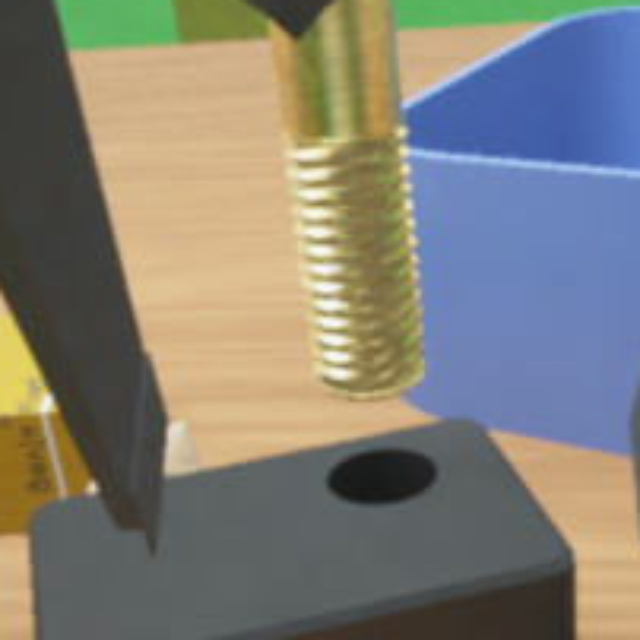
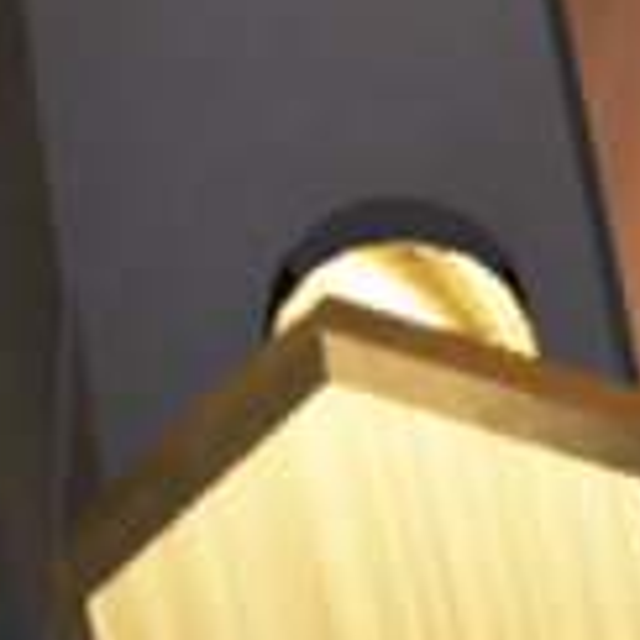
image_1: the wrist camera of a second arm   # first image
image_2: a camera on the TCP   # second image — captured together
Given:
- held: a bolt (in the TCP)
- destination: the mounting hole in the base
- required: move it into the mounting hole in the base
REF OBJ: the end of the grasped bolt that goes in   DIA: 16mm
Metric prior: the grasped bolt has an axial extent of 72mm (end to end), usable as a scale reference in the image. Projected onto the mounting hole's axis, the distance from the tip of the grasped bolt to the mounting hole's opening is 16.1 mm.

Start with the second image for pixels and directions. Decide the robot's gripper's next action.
It's lined up and straight, so guide it straight in.
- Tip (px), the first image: (371,377)
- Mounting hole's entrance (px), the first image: (382,475)
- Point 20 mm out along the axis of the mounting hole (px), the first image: (368,352)
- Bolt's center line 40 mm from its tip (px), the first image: (340,93)
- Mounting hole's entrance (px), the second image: (397,328)
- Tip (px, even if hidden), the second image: (401,373)
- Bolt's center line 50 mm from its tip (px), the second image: (401,567)
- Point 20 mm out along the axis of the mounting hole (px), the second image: (397,385)
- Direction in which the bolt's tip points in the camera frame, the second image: [0.00, -0.25, 0.97]
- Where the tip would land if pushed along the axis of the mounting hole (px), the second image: (401,328)
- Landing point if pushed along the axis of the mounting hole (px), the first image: (381,475)

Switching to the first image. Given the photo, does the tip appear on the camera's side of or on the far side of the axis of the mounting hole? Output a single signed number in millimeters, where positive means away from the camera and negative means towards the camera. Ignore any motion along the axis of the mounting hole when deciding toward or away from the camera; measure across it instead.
0.3
